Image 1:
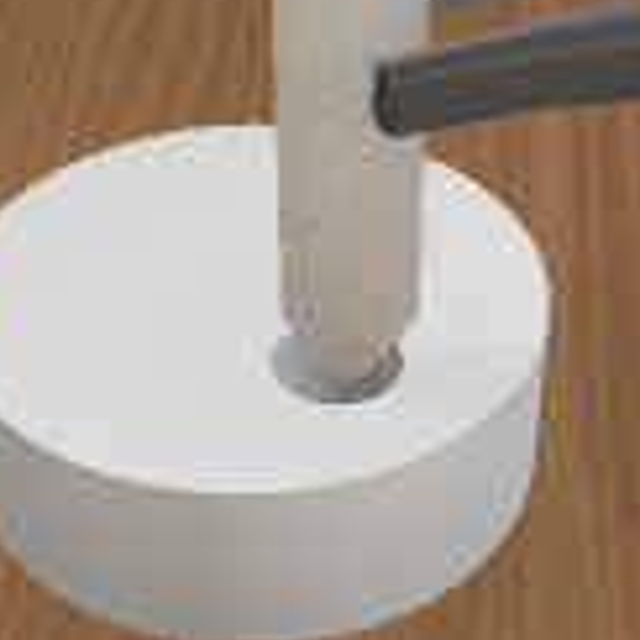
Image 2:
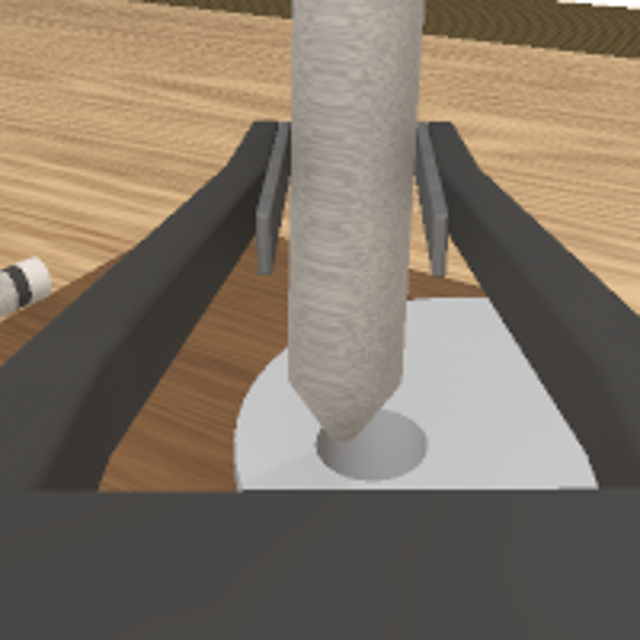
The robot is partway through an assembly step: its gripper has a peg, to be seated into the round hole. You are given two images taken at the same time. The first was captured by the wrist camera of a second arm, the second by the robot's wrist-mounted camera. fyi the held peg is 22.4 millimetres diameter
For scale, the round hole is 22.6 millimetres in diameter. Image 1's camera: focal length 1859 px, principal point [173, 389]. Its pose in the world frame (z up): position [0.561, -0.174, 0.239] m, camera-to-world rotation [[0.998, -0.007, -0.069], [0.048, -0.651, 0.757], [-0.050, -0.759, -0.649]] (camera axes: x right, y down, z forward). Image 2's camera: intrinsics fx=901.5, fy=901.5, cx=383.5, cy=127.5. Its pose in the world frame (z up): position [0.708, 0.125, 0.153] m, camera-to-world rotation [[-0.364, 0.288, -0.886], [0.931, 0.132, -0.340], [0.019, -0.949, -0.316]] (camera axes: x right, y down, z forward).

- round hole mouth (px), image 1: [336, 360]
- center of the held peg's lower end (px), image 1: [350, 368]
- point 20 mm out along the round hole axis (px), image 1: [337, 266]
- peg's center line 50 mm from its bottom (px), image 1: [350, 108]
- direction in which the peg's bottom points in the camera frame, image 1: [0.06, 0.77, 0.63]
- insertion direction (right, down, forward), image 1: [0.05, 0.76, 0.65]
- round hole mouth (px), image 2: [371, 442]
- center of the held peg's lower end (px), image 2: [343, 430]
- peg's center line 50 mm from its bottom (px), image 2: [351, 200]
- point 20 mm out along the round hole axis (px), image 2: [373, 356]
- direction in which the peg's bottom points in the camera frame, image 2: [-0.04, 0.95, 0.31]
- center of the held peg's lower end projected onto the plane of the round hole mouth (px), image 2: [343, 442]
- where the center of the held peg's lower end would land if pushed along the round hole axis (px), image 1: [349, 381]
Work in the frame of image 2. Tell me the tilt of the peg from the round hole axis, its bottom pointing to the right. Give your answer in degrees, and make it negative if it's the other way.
-1
